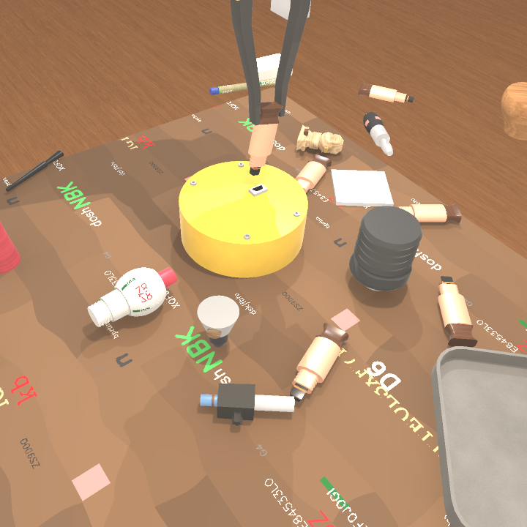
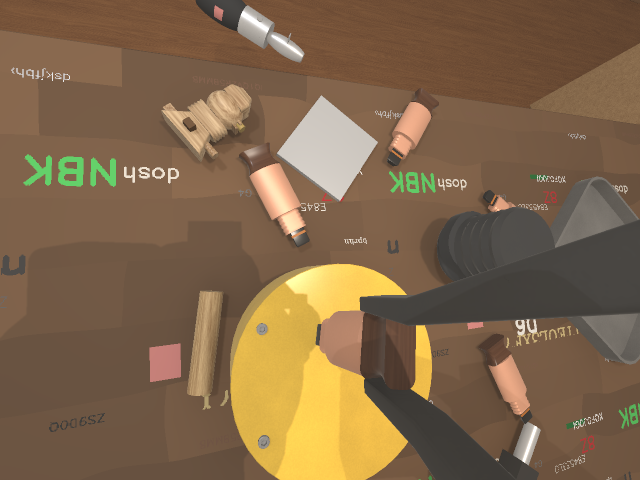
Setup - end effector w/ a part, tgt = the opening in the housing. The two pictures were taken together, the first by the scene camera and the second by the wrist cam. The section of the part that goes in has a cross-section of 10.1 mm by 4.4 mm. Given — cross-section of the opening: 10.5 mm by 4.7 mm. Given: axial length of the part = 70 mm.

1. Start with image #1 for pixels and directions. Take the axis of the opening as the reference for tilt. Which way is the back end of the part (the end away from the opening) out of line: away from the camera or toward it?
Away from the camera
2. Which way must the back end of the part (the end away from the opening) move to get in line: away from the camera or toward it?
Toward it
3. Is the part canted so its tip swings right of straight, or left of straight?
Left
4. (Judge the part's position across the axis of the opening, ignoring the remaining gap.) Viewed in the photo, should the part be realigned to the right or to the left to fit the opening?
Right
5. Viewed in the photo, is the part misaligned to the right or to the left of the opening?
Left
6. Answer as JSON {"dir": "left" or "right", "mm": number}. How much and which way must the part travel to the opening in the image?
{"dir": "right", "mm": 3.8}
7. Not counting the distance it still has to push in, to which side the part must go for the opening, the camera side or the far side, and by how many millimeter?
To the camera side, 13.2 mm.
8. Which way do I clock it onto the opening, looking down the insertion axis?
Counterclockwise
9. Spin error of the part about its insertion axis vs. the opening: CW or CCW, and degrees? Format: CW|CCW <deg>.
CW 11.3
